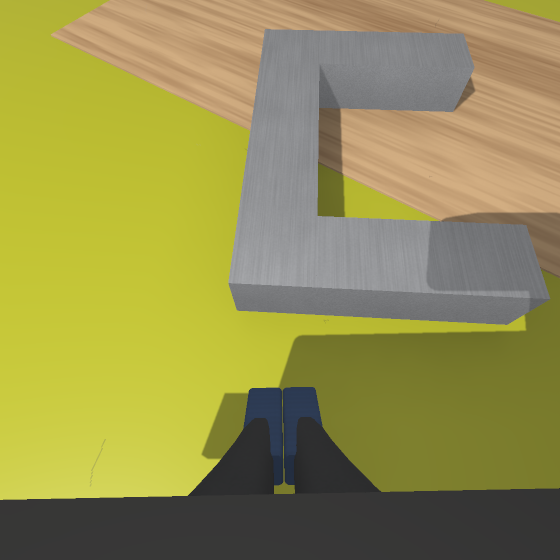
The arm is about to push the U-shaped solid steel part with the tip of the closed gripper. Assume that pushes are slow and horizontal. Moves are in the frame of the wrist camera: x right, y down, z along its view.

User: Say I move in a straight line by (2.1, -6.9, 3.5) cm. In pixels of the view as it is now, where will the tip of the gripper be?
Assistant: (332, 204)

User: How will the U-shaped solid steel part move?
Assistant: It slides along with almost no turn.
